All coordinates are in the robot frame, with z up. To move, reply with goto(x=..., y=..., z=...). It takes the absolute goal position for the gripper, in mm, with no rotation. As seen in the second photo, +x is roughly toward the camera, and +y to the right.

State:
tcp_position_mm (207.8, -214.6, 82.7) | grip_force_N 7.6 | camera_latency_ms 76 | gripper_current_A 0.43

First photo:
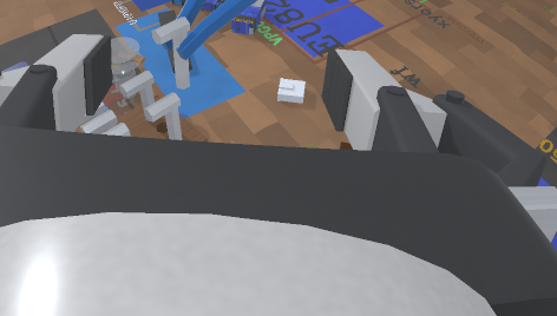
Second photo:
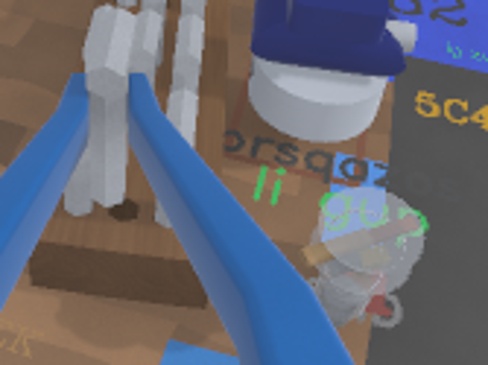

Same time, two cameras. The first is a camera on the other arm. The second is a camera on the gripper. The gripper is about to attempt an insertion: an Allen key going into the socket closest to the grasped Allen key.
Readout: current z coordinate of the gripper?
82.7 mm
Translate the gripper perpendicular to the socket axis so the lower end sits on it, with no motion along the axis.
goto(x=191.2, y=-210.1, z=82.7)
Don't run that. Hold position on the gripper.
goto(x=207.8, y=-214.6, z=82.7)
